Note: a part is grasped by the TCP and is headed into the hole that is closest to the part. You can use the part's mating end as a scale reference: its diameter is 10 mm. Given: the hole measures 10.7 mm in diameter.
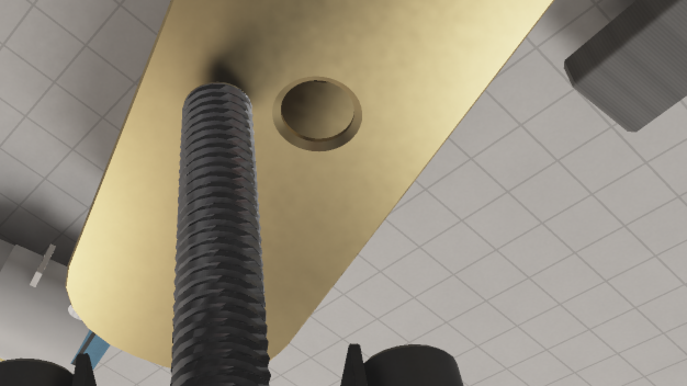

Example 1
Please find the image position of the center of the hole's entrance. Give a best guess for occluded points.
[316, 115]
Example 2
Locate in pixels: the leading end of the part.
[217, 108]
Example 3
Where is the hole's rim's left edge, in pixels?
[280, 108]
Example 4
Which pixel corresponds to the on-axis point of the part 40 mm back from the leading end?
[220, 357]
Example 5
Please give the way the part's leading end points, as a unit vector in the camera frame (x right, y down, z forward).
[-0.07, -0.67, 0.74]
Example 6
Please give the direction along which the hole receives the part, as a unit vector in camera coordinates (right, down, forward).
[0.10, -0.59, 0.80]
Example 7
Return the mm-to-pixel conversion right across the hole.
6.9
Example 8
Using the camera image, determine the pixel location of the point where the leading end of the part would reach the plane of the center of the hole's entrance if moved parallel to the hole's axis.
[219, 99]
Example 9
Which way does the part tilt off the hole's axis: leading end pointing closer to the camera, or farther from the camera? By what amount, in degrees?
Closer, 4°
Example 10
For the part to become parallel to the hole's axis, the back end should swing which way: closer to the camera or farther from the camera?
Closer
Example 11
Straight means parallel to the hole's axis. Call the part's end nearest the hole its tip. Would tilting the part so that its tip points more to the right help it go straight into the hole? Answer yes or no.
yes
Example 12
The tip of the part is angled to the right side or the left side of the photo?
It is angled to the left side.
